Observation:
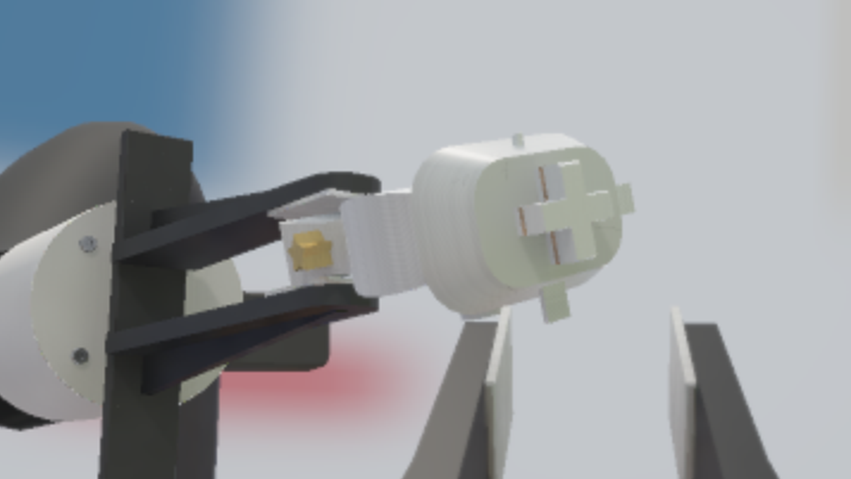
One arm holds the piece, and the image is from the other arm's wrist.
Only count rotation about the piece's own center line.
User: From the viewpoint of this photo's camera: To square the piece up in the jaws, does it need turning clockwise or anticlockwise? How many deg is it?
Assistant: clockwise, 16.2 degrees
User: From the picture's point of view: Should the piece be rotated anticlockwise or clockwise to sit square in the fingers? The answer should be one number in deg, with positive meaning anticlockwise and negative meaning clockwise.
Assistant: -16.2
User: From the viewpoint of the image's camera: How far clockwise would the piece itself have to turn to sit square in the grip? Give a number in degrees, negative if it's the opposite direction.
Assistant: 16.2
